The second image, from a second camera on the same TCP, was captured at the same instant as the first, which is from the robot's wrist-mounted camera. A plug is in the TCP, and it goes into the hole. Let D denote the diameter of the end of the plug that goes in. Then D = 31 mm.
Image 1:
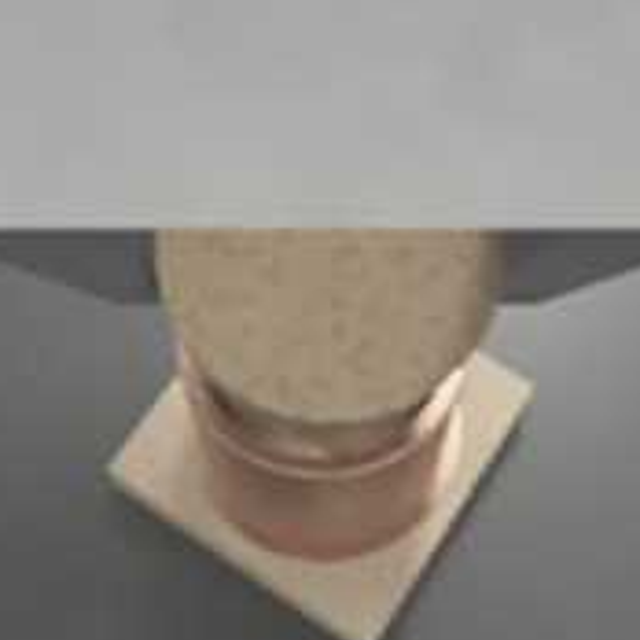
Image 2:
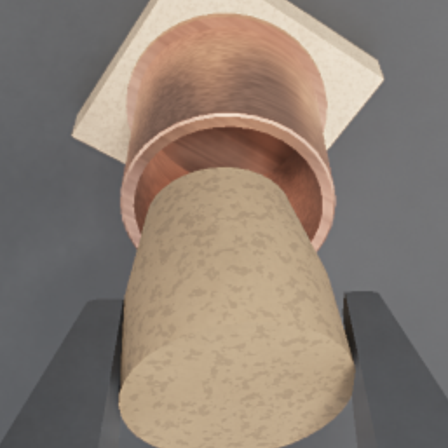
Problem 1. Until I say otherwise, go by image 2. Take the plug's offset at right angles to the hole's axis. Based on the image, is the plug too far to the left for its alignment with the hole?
Yes
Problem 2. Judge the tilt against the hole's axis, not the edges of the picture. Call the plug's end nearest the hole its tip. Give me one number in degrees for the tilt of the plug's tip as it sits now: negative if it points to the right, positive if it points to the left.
+5°
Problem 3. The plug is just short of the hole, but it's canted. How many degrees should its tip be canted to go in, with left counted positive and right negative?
-5°
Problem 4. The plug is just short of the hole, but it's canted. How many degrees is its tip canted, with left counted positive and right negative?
+5°
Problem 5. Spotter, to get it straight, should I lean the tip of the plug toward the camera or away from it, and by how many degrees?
Away from the camera, 11°
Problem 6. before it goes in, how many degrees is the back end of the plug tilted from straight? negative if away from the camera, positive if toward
-11°
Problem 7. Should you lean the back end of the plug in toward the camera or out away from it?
toward
